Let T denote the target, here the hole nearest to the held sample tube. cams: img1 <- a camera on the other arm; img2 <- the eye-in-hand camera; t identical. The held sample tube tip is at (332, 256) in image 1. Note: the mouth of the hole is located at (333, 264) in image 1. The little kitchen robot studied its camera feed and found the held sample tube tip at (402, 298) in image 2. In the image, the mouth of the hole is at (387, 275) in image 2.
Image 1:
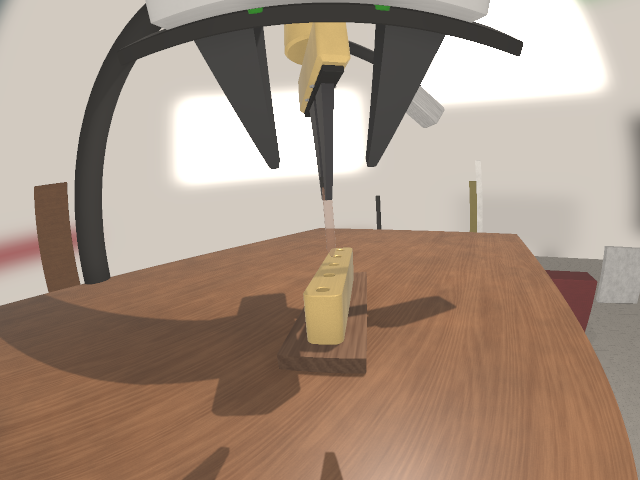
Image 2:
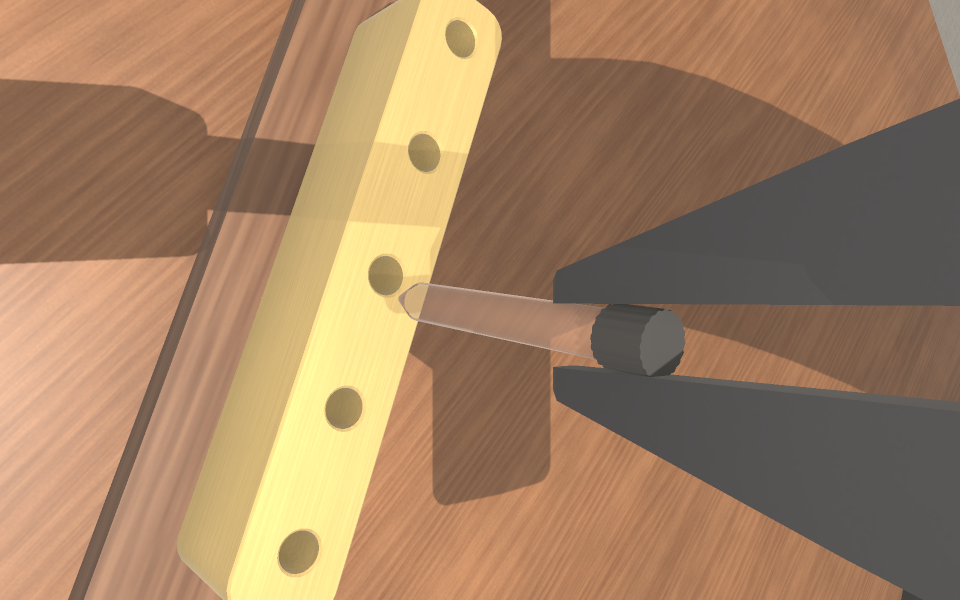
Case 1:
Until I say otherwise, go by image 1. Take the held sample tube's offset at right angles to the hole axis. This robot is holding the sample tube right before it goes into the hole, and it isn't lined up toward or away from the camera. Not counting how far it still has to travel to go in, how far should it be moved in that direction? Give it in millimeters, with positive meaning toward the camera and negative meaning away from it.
+5 mm

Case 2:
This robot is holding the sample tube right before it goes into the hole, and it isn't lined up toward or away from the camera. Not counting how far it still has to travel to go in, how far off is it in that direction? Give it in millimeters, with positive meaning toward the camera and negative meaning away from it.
-5 mm

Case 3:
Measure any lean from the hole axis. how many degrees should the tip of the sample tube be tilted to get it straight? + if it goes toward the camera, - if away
-5°

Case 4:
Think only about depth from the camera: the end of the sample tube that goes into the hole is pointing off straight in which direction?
Toward the camera

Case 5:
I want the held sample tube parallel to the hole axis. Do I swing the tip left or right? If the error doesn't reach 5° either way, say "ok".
ok
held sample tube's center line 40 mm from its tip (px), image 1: (328, 213)
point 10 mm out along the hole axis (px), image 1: (333, 253)
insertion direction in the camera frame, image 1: [0.06, 0.99, 0.16]
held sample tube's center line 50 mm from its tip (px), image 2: (553, 325)
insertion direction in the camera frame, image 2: [-0.61, 0.00, 0.79]
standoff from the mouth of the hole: 6 mm
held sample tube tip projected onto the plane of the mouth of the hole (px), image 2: (388, 298)
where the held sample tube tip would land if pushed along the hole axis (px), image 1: (332, 263)
